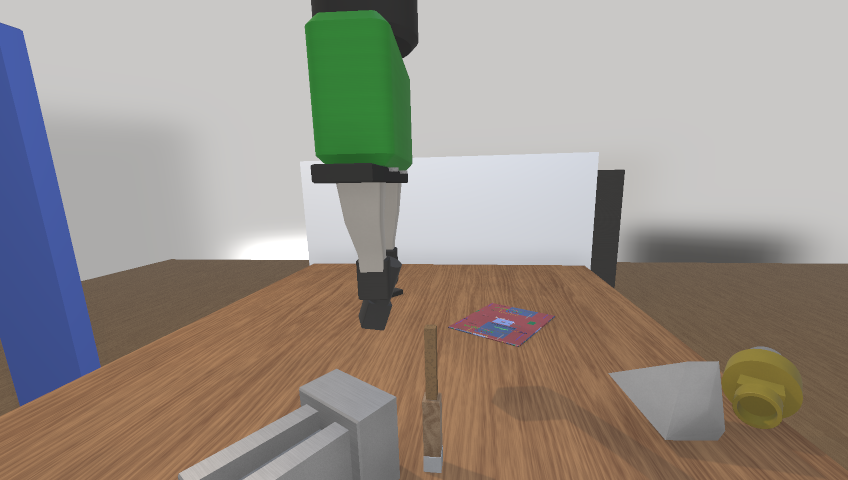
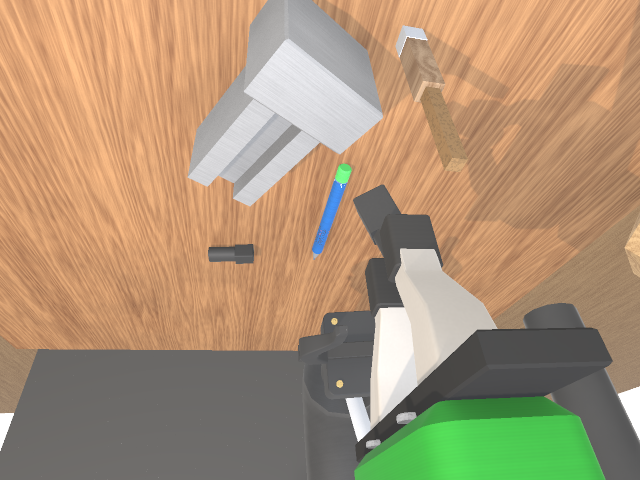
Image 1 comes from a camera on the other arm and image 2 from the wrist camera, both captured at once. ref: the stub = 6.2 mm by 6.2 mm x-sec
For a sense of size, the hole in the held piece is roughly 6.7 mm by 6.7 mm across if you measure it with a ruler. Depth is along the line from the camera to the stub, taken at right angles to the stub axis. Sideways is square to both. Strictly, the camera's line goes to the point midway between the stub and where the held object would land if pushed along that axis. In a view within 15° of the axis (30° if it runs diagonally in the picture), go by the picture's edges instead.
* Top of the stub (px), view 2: (456, 165)
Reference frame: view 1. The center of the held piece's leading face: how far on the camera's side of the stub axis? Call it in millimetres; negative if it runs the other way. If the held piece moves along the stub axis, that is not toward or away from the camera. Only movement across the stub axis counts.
+7
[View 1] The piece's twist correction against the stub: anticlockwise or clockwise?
The twist correction is clockwise.
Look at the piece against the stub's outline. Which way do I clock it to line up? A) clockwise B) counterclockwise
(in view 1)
A
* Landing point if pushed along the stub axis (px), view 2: (367, 185)
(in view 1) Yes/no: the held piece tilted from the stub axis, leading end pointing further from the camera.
Yes
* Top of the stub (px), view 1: (430, 326)
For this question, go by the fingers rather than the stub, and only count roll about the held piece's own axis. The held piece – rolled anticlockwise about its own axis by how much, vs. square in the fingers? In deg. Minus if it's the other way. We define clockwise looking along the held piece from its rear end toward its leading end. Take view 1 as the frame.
+24
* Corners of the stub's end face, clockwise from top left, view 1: (425, 324), (436, 324), (435, 329), (423, 328)
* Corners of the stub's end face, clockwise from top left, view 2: (452, 157), (468, 159), (460, 172), (444, 170)
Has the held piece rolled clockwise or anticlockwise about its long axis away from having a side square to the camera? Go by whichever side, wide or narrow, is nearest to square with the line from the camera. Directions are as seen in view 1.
Anticlockwise
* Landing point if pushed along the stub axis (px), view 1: (371, 335)
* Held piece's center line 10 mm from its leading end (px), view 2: (382, 220)
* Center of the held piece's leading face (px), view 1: (371, 323)
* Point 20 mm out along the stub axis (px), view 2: (472, 208)
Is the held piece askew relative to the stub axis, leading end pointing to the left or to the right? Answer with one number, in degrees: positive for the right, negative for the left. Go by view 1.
-19
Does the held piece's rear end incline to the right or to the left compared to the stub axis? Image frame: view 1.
Right
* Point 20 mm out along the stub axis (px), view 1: (429, 291)
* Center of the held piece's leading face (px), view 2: (370, 198)
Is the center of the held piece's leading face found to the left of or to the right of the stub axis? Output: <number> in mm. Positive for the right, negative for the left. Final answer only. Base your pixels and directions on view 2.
-32
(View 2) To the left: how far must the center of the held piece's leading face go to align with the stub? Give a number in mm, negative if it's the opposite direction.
-32
